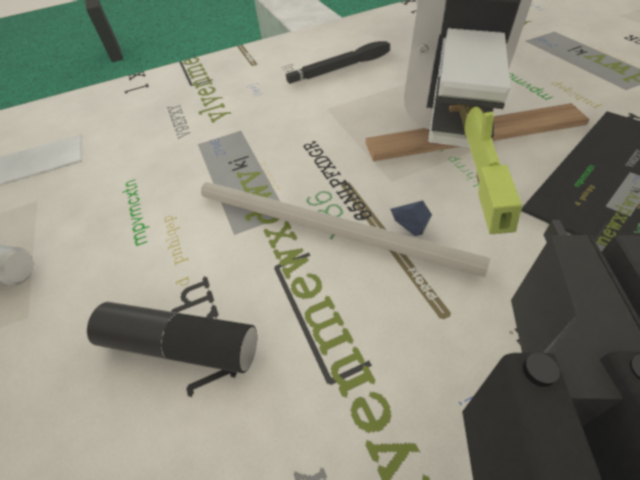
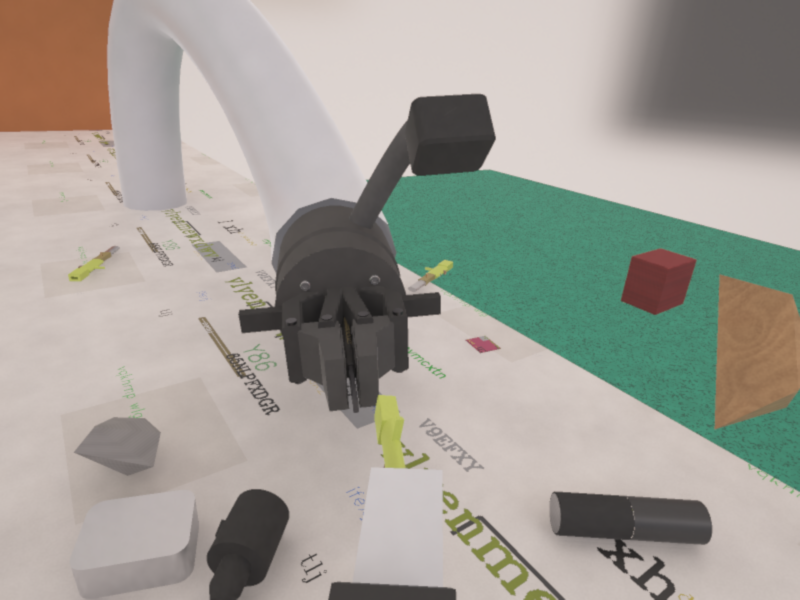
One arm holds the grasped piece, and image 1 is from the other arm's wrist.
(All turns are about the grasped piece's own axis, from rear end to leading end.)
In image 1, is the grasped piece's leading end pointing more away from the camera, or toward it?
toward
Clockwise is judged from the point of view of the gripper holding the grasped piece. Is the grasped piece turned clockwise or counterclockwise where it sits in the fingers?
clockwise
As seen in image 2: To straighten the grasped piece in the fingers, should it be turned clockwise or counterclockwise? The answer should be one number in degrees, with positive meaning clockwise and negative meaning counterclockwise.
-11.1
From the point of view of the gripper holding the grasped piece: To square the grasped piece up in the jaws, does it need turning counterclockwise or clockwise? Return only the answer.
counterclockwise
